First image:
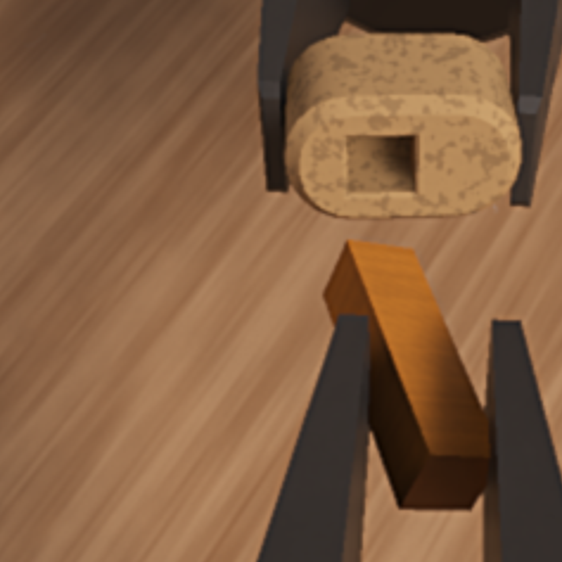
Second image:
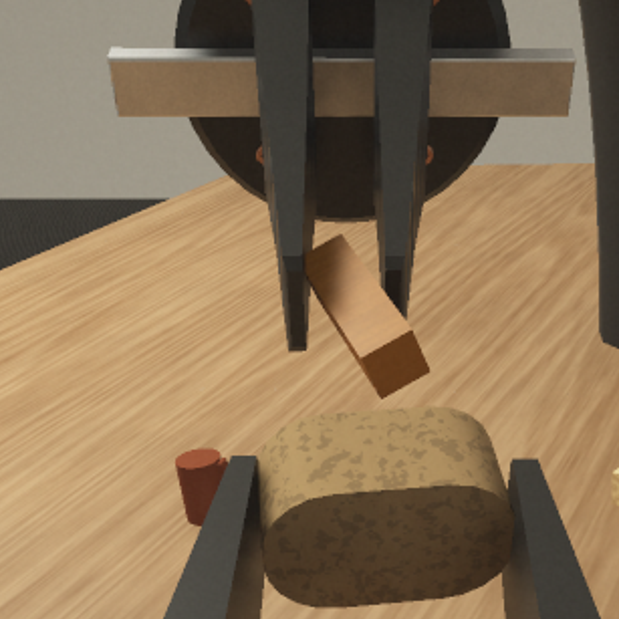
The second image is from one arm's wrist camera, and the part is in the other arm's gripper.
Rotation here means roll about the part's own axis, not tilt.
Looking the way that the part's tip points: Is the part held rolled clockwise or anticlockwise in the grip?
Clockwise
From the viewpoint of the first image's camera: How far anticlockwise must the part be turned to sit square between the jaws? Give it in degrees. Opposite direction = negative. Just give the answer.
+22
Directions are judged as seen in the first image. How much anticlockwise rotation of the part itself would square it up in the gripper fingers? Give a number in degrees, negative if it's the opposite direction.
+22
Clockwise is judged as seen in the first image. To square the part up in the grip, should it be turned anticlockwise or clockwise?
Anticlockwise
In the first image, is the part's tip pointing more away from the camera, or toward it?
Away
